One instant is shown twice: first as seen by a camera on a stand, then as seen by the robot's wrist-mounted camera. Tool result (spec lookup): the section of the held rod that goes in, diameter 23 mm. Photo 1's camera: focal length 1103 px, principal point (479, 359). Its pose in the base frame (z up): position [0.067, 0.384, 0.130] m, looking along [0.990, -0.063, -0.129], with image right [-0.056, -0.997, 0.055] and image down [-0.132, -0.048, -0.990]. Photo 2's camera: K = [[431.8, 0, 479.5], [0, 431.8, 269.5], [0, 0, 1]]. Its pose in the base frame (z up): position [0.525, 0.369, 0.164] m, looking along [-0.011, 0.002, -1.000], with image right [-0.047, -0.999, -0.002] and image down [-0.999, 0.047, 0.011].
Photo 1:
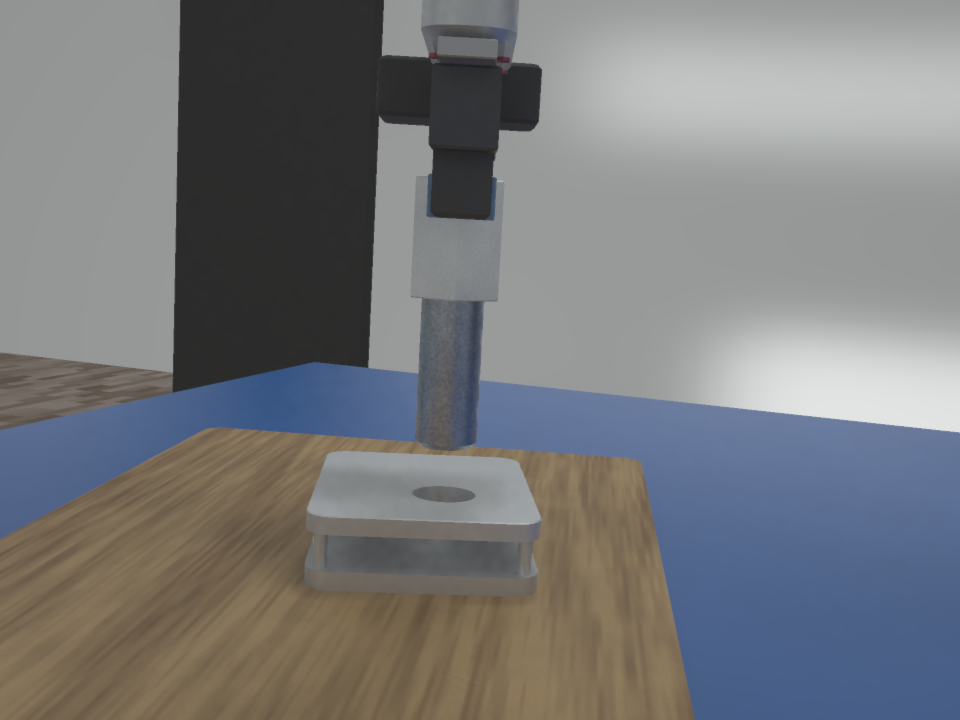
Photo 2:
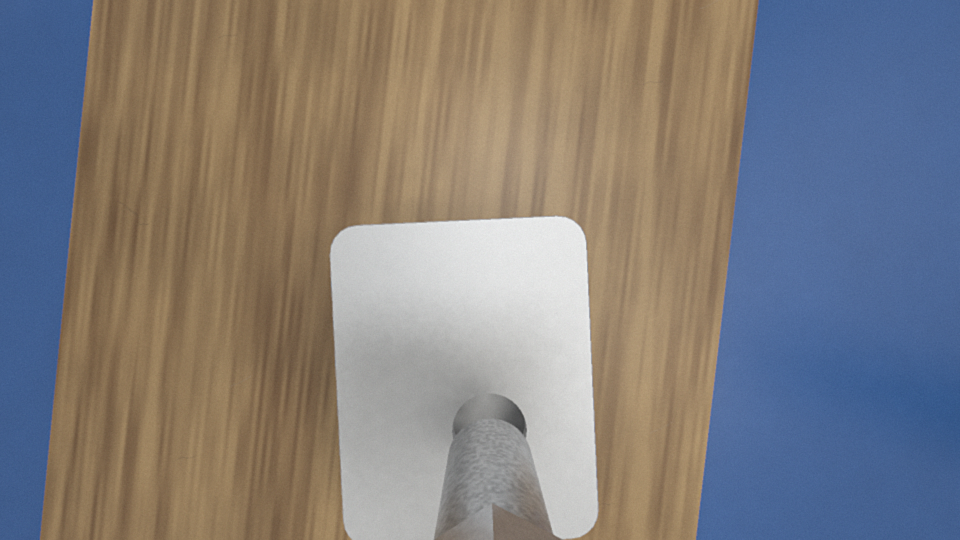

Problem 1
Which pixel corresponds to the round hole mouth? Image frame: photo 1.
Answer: (443, 494)

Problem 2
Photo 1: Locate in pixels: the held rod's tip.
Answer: (445, 445)

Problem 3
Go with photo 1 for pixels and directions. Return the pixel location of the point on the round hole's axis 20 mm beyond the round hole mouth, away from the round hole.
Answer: (446, 441)

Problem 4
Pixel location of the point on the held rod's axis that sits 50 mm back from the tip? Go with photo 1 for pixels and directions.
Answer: (452, 311)

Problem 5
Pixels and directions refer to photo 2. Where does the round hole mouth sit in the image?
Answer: (489, 430)

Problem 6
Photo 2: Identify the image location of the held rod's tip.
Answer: (489, 457)

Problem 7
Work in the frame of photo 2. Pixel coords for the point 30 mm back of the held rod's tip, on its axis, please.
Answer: (492, 521)

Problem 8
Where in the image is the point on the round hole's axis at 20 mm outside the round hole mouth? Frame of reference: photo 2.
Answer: (491, 458)

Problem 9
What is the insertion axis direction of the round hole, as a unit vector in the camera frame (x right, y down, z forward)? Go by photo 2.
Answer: [0.00, -0.01, 1.00]

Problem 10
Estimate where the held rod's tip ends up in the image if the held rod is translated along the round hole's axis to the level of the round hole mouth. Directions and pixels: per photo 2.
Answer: (488, 431)

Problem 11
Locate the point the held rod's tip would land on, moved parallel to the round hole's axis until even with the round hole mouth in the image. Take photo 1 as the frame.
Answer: (443, 494)

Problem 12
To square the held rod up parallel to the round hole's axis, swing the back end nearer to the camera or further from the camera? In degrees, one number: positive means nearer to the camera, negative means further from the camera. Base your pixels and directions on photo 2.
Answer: 0
